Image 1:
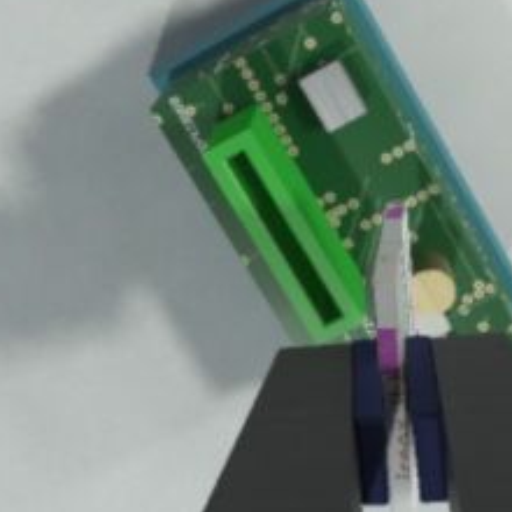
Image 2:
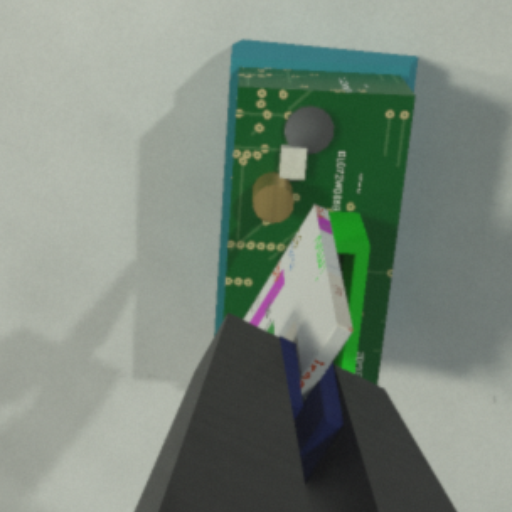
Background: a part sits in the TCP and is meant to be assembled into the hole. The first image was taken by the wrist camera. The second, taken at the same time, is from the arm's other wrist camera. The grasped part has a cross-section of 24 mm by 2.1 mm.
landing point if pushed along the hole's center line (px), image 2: (279,255)
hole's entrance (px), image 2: (338,326)
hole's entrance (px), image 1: (284,239)
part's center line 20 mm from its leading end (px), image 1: (398,362)
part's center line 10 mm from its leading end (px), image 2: (283,307)
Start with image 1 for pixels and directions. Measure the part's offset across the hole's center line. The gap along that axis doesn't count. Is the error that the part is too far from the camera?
Yes
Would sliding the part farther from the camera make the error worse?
Yes
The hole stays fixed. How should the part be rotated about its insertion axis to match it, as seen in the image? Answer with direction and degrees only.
counterclockwise 24 degrees
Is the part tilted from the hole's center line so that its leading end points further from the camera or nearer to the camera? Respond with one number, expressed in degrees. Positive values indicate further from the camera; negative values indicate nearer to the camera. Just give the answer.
4
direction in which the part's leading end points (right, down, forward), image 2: [0.07, -0.44, 0.90]
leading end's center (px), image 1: (404,300)
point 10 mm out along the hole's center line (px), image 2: (344,357)
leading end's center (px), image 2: (280,272)
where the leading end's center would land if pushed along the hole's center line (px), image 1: (402,279)
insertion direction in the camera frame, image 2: [0.09, -0.35, 0.93]
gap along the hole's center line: 6.6 mm
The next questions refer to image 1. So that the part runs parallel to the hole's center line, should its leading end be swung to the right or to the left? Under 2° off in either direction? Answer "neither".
left
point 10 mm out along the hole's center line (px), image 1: (279,269)
